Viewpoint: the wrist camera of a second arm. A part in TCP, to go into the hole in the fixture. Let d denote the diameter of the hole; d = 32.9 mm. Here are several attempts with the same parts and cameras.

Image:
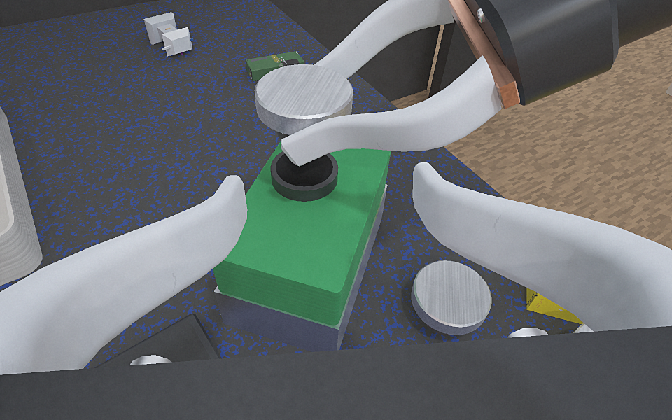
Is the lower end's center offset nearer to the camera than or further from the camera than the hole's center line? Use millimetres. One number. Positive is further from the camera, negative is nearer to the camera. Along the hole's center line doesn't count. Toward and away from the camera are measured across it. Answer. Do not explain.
-12.1

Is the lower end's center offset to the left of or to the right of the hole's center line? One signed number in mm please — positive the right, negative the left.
0.6
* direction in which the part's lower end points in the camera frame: [-0.04, 0.68, 0.73]

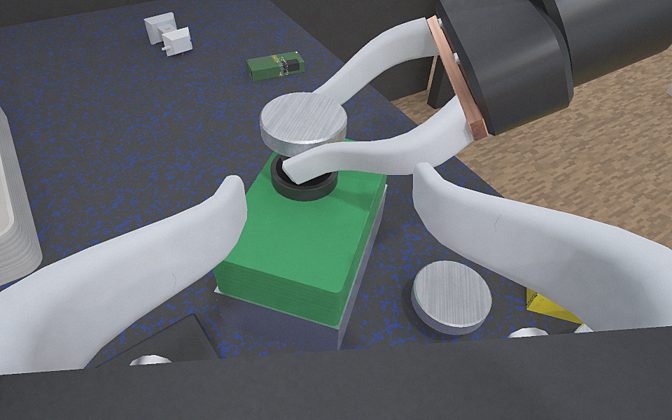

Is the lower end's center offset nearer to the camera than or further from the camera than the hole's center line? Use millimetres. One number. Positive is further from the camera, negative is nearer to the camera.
-0.3

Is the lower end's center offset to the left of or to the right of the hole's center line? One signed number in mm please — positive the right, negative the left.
0.0
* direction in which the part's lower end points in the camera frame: [-0.04, 0.68, 0.73]

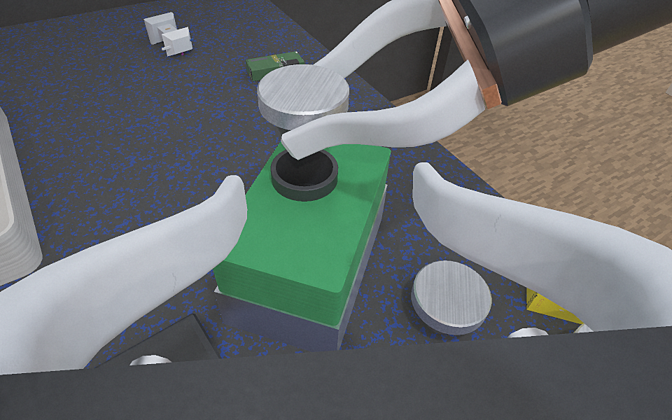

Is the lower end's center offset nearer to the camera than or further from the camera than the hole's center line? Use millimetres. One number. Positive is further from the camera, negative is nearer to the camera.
0.1

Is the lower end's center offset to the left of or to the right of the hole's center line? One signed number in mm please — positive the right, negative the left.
0.3
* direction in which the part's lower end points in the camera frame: [-0.04, 0.68, 0.73]

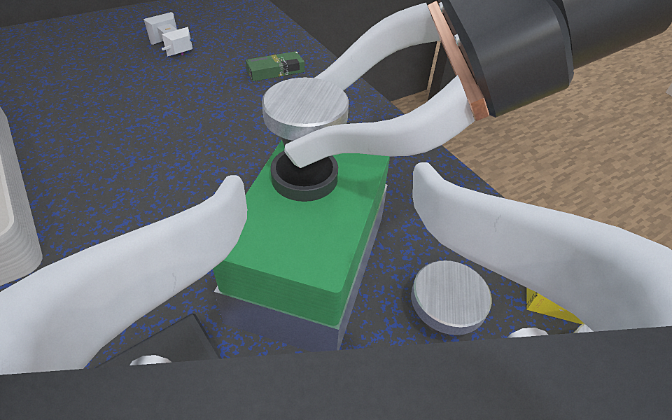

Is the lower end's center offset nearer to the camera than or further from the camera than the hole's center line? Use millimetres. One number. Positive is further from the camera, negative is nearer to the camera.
7.1

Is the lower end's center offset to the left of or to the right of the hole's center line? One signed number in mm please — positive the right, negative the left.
1.2
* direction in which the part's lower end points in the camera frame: [-0.04, 0.68, 0.73]

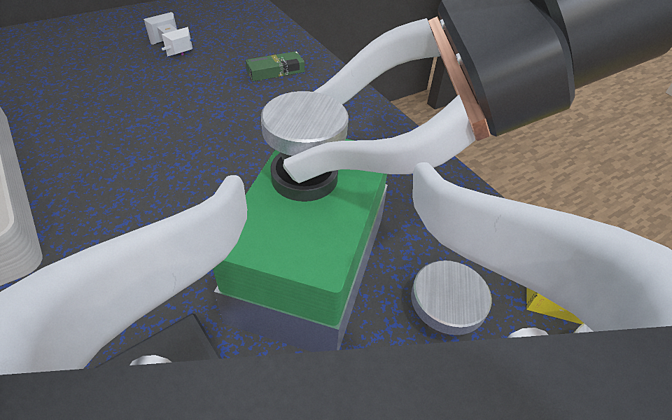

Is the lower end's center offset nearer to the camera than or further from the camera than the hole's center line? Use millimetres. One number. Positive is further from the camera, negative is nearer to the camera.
0.0

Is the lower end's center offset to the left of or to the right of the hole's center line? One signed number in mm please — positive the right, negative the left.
0.3
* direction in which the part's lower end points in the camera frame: [-0.05, 0.69, 0.73]

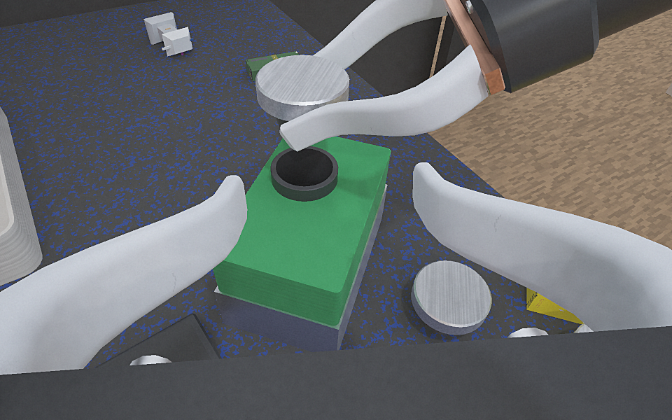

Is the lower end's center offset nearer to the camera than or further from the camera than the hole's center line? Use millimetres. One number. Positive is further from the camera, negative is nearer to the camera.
0.0

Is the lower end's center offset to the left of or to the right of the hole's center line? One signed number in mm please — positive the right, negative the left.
0.0
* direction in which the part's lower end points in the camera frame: [-0.04, 0.68, 0.73]

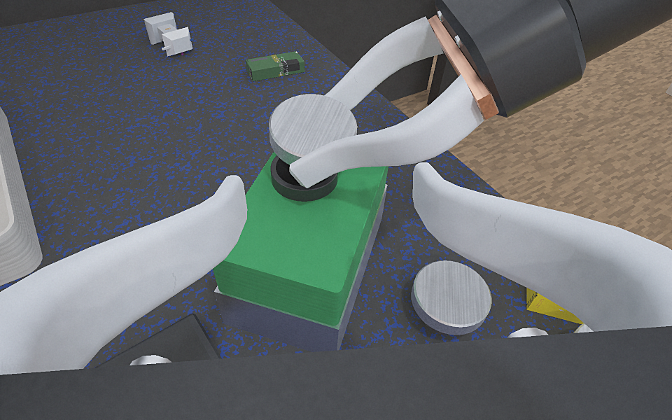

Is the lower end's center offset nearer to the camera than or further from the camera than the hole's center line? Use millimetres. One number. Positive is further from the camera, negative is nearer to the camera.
-0.8

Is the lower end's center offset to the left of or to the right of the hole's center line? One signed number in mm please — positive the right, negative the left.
3.9
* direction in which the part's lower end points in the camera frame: [-0.09, 0.55, 0.83]

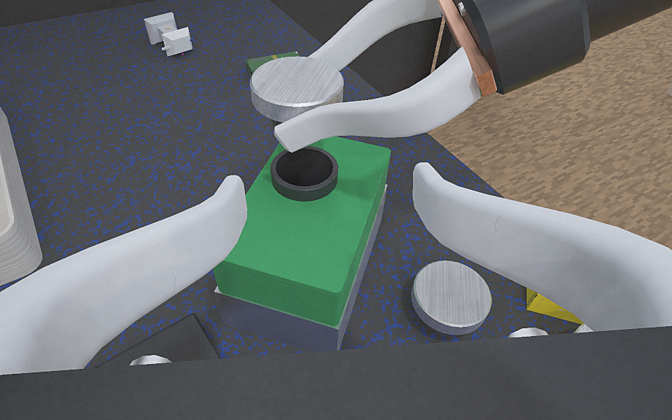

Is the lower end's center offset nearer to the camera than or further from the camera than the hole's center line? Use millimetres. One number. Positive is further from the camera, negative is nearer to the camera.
0.4

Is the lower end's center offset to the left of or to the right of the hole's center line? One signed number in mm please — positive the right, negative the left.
-2.7
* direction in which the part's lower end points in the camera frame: [-0.04, 0.68, 0.73]
